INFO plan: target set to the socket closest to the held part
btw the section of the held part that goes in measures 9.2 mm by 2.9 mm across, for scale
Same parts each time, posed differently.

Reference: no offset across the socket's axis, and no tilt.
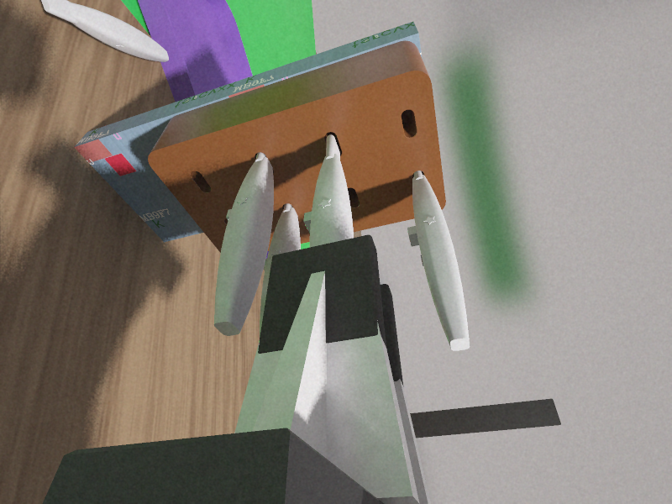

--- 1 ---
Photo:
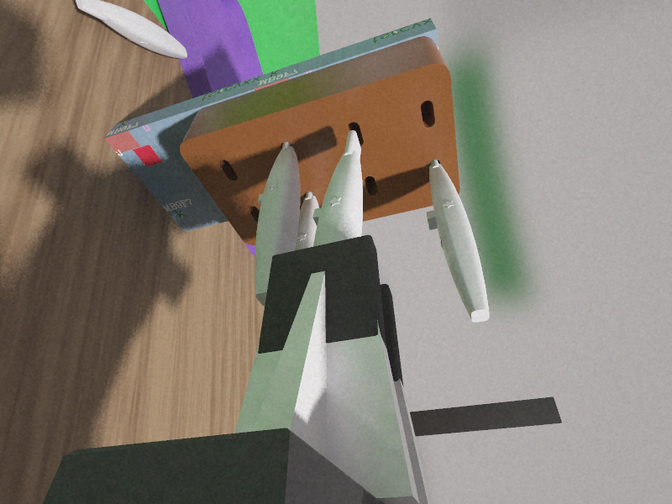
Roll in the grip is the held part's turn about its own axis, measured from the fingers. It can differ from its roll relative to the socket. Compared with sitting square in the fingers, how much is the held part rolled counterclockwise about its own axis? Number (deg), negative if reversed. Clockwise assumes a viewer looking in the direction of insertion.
0
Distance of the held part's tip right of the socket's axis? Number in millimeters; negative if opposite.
0
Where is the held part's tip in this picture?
(354, 141)
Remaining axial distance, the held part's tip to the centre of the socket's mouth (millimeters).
10 mm

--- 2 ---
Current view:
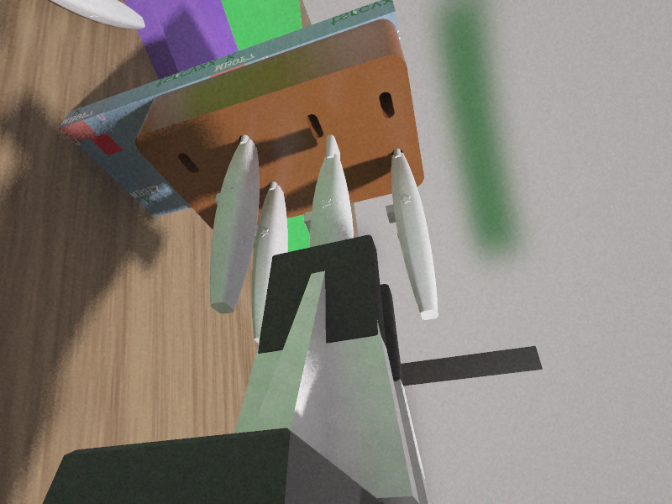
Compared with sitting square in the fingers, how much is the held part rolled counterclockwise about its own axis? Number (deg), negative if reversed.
0
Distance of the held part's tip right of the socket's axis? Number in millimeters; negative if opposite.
7
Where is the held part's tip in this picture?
(333, 145)
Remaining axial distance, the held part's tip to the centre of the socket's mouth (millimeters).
10 mm

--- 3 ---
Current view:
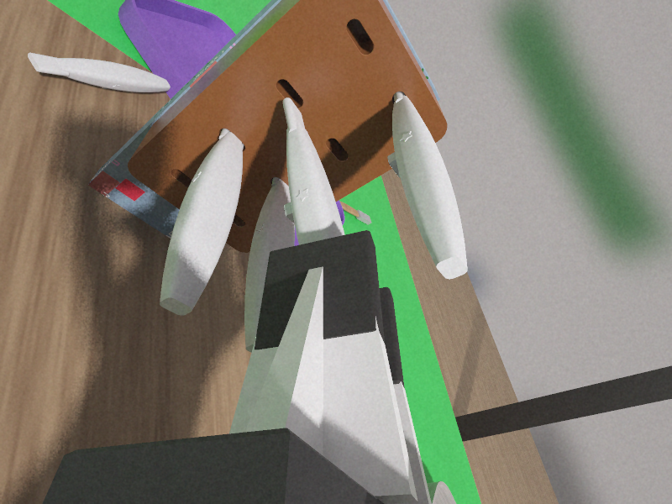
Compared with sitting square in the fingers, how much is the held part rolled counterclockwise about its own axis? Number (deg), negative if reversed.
10
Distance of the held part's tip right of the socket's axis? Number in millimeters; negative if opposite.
1
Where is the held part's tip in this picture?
(292, 107)
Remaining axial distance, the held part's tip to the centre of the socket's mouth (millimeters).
3 mm

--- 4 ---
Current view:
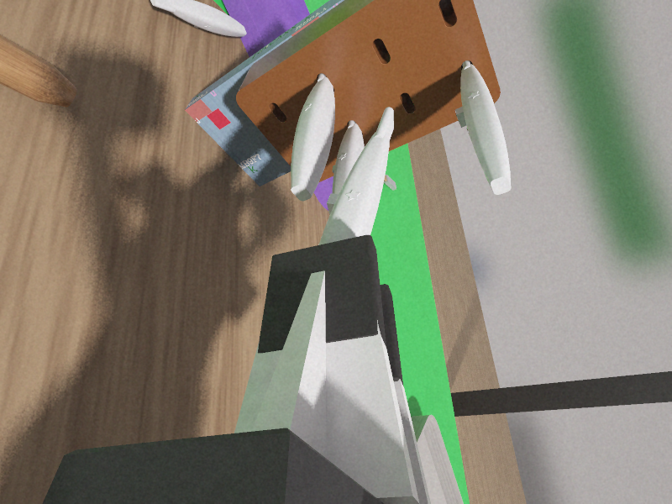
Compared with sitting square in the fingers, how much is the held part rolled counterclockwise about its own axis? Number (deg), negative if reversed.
-12
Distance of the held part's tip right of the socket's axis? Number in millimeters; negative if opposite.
3
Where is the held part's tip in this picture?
(389, 118)
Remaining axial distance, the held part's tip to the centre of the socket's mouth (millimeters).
46 mm

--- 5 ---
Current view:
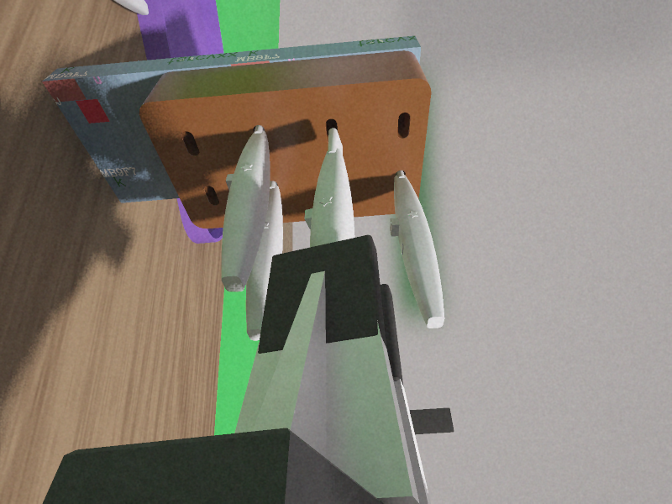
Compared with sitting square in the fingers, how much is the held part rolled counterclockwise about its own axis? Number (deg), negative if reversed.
0
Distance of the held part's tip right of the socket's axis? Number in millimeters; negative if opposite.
1
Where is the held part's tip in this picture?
(335, 138)
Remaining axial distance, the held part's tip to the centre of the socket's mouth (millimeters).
11 mm

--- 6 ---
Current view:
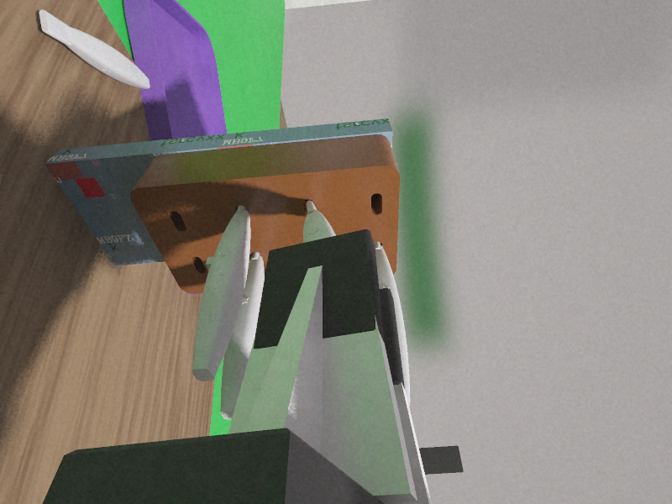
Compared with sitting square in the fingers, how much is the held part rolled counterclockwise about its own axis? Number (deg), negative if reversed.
4
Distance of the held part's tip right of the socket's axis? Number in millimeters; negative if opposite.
1
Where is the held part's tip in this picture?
(313, 210)
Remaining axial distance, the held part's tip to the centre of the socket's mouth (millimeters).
2 mm

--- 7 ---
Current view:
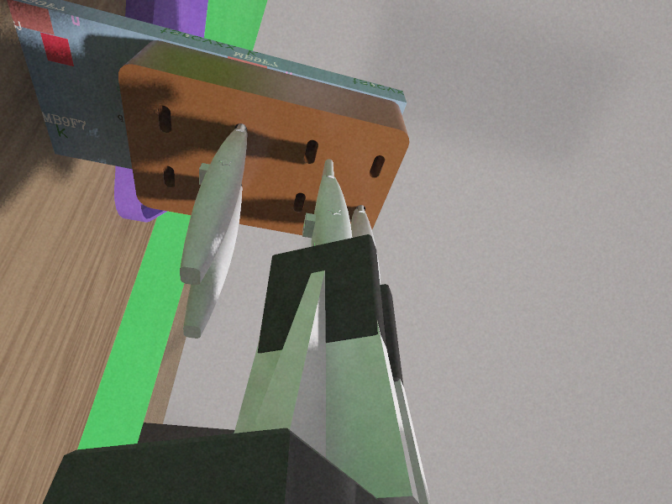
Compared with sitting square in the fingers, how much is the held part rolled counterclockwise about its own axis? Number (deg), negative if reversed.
-30
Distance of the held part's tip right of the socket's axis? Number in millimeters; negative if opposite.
7
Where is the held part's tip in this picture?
(327, 169)
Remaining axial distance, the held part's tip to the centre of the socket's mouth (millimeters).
10 mm
